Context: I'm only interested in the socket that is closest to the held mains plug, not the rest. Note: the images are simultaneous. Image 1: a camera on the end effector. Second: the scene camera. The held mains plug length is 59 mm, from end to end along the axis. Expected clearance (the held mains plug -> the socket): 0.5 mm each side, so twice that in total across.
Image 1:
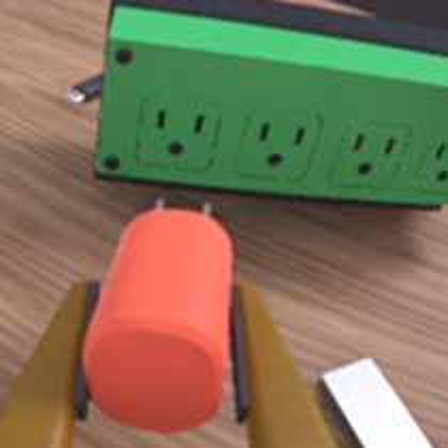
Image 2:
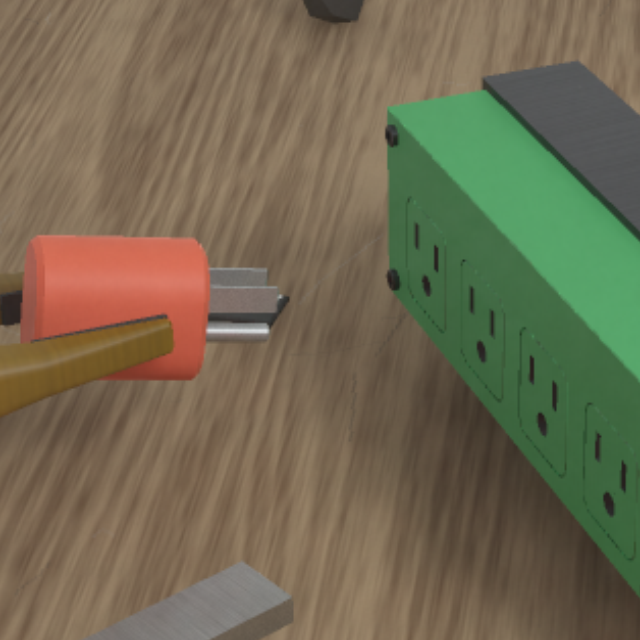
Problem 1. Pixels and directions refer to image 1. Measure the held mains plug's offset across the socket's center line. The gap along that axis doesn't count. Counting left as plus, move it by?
1.1 mm

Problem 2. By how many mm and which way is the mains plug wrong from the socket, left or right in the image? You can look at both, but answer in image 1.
1.1 mm right

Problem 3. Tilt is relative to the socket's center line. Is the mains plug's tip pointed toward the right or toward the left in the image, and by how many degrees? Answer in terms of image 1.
Toward the right, 6°

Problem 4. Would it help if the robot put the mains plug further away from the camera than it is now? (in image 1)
No

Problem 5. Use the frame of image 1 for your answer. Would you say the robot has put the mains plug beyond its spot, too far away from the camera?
Yes

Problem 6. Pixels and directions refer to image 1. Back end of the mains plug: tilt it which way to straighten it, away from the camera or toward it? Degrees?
Away from the camera, 10°

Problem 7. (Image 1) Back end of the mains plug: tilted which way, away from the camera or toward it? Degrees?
Toward the camera, 10°

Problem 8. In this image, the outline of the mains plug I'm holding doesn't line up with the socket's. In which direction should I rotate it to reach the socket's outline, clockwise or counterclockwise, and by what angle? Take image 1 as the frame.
Clockwise, 7°.

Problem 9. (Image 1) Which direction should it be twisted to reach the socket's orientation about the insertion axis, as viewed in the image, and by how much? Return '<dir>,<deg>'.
clockwise,7

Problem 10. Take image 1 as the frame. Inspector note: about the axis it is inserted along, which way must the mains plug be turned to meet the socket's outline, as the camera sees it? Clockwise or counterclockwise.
clockwise
